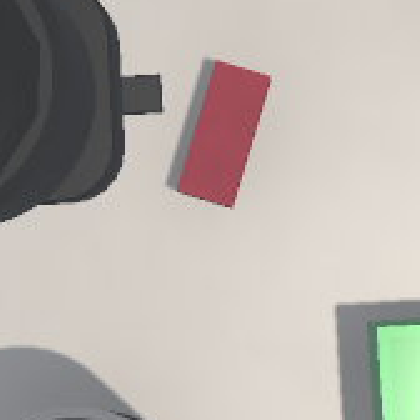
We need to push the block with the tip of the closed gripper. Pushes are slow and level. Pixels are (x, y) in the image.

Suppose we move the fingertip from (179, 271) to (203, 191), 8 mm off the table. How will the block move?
It slides along with almost no turn.
